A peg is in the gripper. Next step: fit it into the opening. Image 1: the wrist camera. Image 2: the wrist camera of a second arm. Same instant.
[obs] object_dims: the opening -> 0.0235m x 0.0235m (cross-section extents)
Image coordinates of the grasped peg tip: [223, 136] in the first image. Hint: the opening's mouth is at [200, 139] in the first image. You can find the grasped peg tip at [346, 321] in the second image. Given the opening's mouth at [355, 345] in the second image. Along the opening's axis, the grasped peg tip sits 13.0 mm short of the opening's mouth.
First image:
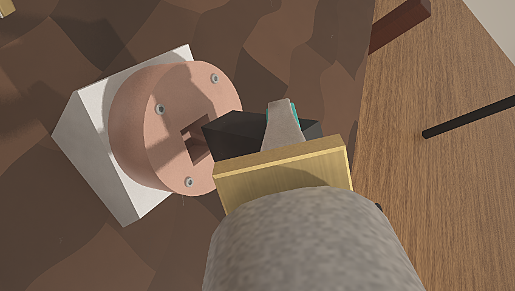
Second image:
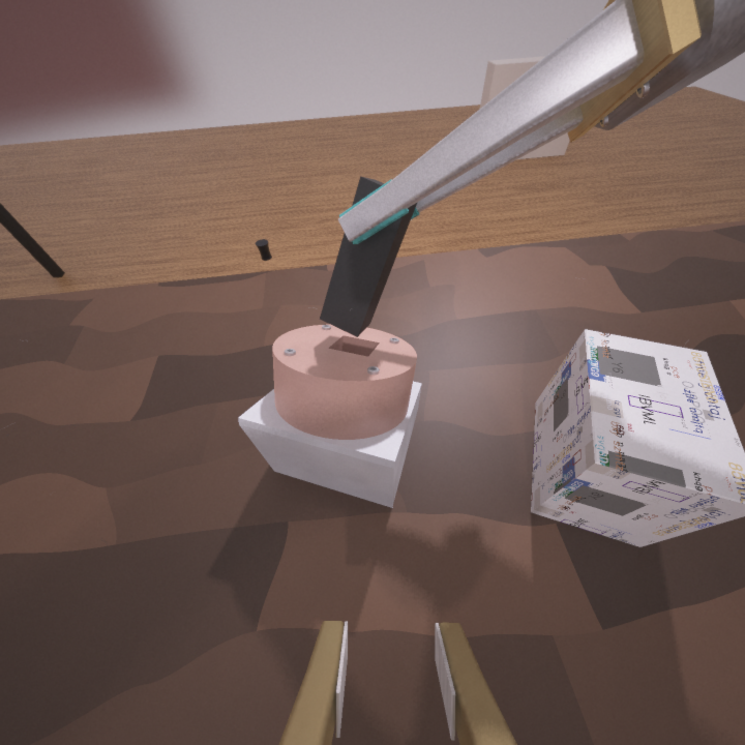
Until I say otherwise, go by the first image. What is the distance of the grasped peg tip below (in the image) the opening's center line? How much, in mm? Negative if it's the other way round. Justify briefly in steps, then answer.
Tip at [223, 136], opening at [200, 139]
Gap along the axis ≈ 13.0 mm
Pushed straight in, it lands at [207, 135]
Its miss has a component of 4.9 px toward the top of the picture
Scale that way ≈ 1.66 px/mm
Offset = 4.9 / 1.66 = 3.0 mm
Answer: -3.0

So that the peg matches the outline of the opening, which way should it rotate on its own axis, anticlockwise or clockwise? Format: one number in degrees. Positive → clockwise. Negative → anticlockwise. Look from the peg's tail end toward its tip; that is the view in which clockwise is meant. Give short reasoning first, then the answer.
Across its tip, its midline runs from [217, 118] to [229, 153]
Matched to the opening, that would run from [217, 118] to [229, 153]
So it's rolled about 0°
Answer: 0

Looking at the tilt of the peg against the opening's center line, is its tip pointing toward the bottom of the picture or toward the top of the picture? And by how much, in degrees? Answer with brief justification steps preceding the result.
Tip at [223, 136]
30 mm back along its center line: [253, 143]
If it were straight, that would be at [264, 138]
The difference has a component of 5.3 px toward the bottom of the picture
At about 1.89 px/mm, that's 5.3 / 1.89 = 2.8 mm
Its tail end leans asin(2.8 / 30) = 5° that way, so its tip points toward the top of the picture
Answer: Up, 5°

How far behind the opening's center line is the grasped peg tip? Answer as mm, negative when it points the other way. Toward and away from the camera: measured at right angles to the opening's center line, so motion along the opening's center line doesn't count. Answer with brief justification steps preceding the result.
The first image: tip at [223, 136], opening at [200, 139]
The second image: tip at [346, 321], opening at [355, 345]
Let g be the gap along the axis, d the offset away from the first image's camera, and s the offset downward in the first image
s ≈ -3.0 mm
In the first image it looks 13.1 mm out along the axis: 0.69 g + 0.72 d + 0.01 s = 13.1
In the second image it looks 12.9 mm out along the axis: 0.93 g + 0.28 d + 0.25 s = 12.9
Solving: g = 12.9 mm, d = 5.9 mm
Answer: 5.9

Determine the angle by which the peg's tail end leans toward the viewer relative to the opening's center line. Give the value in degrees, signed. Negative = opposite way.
15
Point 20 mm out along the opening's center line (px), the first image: [225, 141]
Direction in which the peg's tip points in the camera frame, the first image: [-0.60, -0.14, 0.79]
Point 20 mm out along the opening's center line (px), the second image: [357, 311]
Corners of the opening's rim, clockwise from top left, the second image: [327, 348], [343, 335], [379, 342], [368, 356]
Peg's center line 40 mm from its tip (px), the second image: [369, 252]
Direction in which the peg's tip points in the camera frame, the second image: [-0.34, 0.78, 0.53]
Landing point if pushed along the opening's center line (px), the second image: [344, 342]
